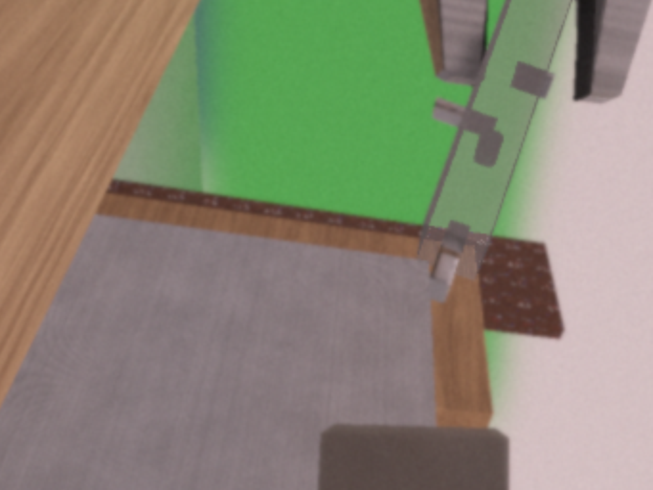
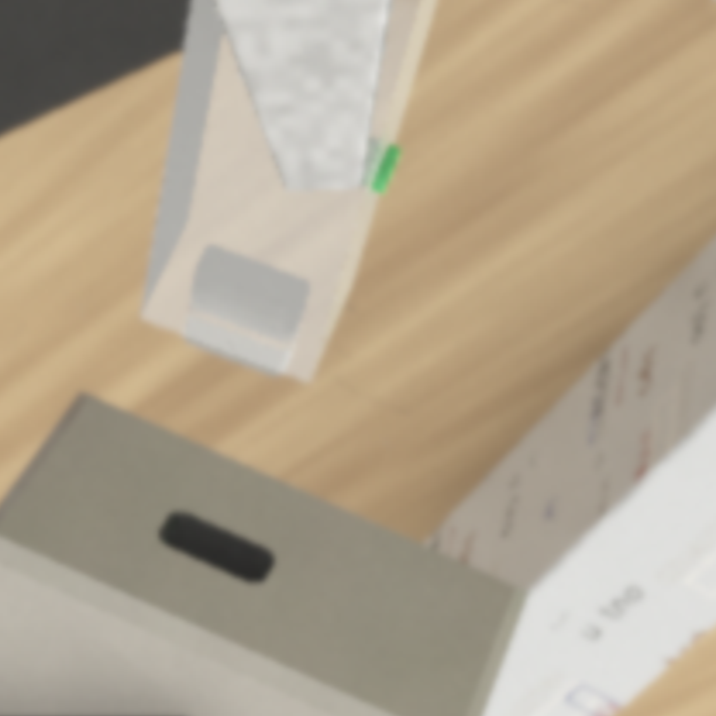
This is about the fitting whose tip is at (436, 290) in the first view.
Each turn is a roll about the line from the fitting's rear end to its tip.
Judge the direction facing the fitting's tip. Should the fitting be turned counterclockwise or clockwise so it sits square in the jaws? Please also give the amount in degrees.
clockwise, 14 deg

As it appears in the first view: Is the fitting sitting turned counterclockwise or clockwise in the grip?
counterclockwise

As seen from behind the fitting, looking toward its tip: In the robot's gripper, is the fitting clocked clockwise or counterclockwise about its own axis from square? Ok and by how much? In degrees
clockwise, 14 deg
